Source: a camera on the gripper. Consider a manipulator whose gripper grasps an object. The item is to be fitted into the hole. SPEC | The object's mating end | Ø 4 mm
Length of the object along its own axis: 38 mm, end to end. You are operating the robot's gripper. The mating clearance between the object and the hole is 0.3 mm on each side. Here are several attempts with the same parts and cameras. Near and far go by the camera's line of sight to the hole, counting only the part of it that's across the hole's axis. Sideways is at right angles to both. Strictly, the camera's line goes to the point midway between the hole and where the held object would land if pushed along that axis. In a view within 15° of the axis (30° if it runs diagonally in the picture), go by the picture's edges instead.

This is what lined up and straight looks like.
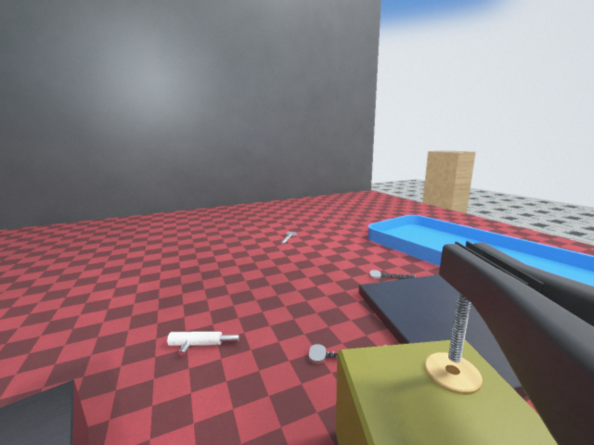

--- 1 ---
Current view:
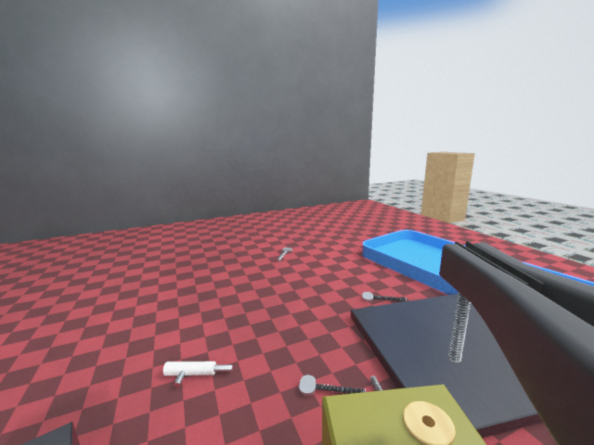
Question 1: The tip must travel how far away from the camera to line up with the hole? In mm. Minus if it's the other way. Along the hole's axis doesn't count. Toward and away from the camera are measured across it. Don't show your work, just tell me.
-3.4
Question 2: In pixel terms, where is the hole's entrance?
(428, 421)

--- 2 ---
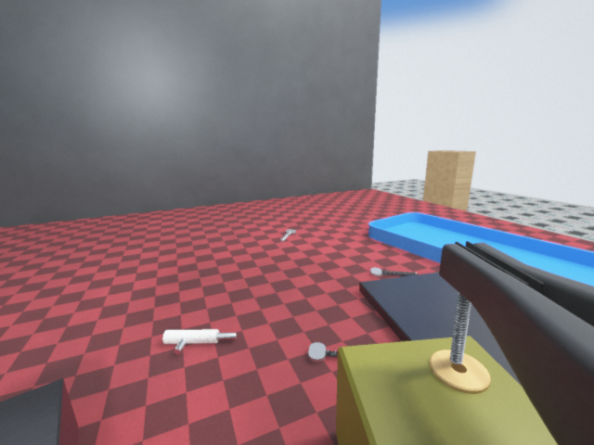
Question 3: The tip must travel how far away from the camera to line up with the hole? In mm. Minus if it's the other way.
-2.6
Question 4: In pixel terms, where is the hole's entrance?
(459, 367)

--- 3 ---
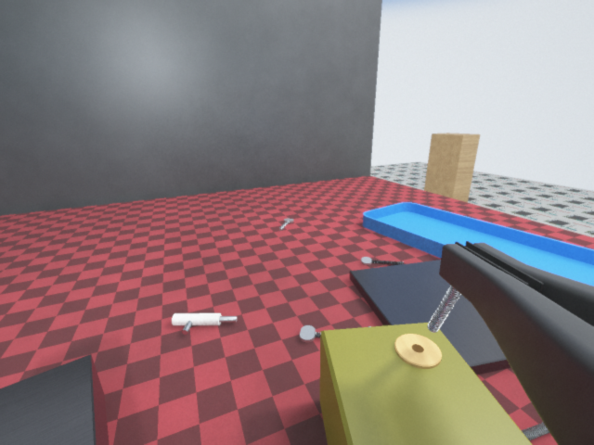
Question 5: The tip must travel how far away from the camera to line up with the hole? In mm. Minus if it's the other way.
-2.7
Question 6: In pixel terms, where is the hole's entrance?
(417, 348)

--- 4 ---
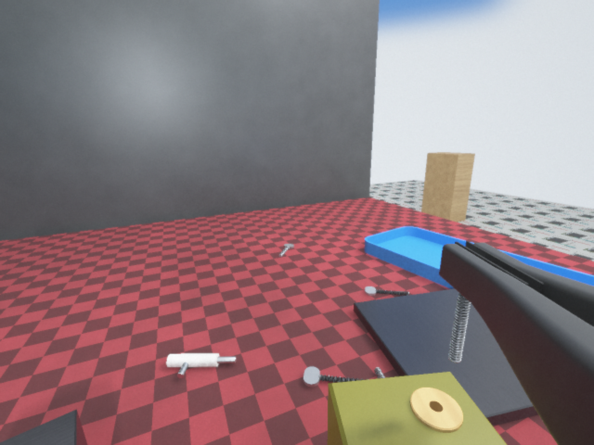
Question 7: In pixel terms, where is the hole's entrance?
(436, 406)
